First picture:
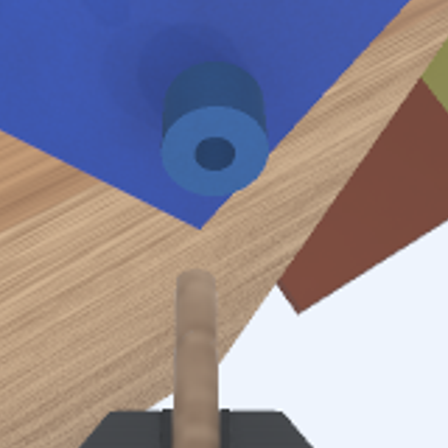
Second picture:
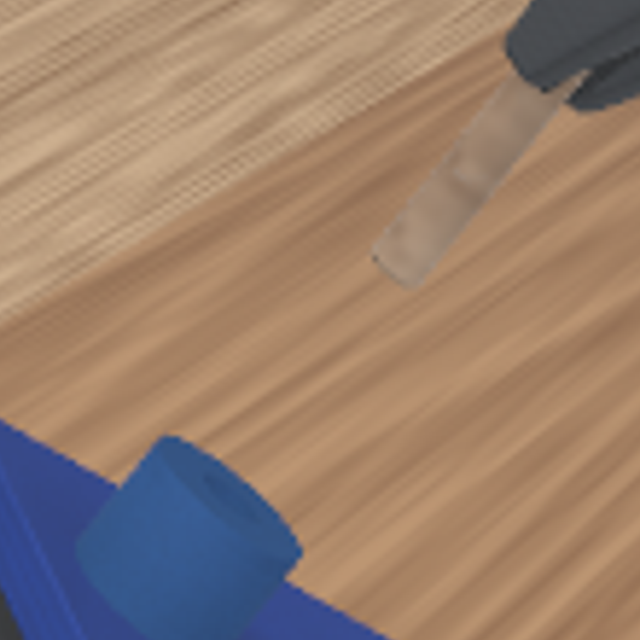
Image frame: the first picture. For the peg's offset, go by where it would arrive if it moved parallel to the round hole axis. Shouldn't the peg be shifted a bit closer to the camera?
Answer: Yes
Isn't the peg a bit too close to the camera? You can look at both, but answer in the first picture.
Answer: No
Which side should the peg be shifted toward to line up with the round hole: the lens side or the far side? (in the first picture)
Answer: the lens side
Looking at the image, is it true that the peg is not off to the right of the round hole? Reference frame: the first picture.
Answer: Yes
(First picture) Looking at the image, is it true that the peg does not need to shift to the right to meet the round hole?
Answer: No
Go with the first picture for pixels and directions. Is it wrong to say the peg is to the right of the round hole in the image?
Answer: Yes
